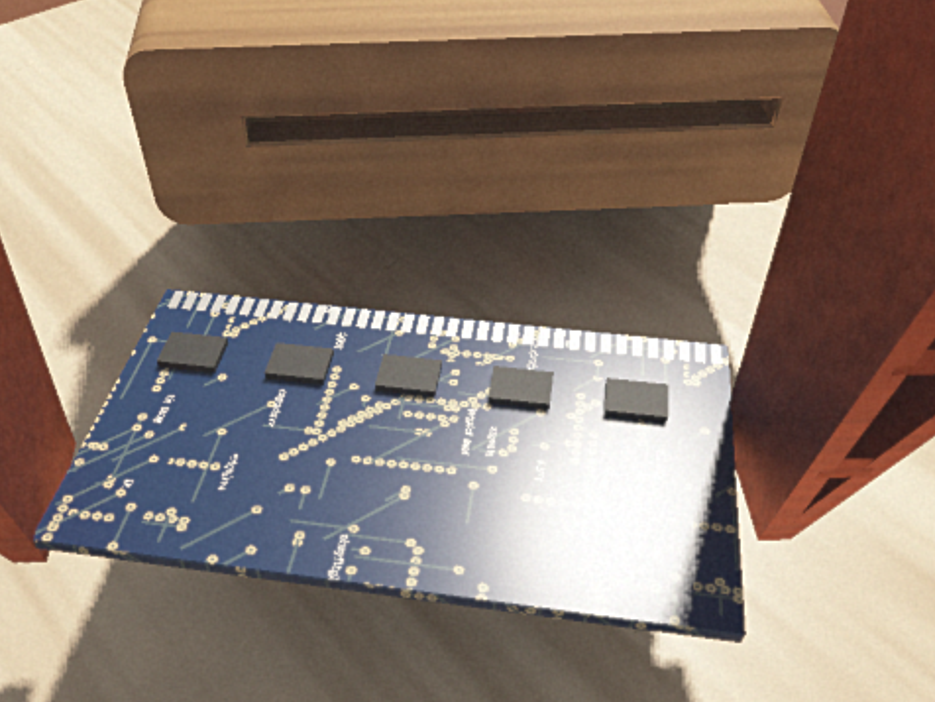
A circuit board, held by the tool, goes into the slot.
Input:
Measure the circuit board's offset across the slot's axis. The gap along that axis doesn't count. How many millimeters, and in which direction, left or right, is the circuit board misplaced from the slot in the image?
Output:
15 mm, left
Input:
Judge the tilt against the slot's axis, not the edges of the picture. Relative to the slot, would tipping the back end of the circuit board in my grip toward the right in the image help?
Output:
Yes
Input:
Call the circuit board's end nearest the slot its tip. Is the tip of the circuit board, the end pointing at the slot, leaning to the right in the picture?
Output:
Yes
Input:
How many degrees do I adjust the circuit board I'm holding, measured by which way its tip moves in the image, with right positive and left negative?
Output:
-12°
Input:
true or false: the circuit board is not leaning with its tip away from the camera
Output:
false
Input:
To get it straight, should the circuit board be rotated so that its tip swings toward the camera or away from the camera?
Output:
Toward the camera
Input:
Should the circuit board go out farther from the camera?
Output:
No
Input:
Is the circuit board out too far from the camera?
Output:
Yes
